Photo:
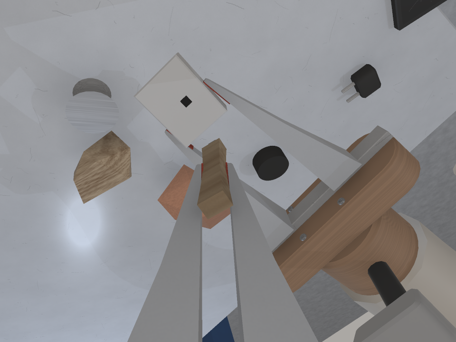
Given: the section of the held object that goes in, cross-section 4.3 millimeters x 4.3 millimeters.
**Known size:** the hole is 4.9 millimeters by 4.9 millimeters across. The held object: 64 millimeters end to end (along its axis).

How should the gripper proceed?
Turn the held object 10° counterclockwise, as seen from its rear end. Shift the held object 15 mm left and 18 mm toward the top of the picture. Then slide it straight in.
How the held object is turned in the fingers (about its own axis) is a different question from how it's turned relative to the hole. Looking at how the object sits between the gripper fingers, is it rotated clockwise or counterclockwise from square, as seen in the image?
Counterclockwise
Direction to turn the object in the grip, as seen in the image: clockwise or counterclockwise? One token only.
clockwise
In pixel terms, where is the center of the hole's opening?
[186, 101]
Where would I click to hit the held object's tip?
[214, 144]
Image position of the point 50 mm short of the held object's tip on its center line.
[214, 187]
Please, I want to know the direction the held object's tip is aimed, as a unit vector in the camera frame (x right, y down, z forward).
[-0.04, -0.41, 0.91]
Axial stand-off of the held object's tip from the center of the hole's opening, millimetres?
Can't tell exactly when looking along the axis: roughly 11 to 31 mm. A look from the side would settle it.
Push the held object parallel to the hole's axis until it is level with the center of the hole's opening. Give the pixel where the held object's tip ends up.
[213, 131]
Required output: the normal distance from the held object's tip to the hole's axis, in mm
23 mm
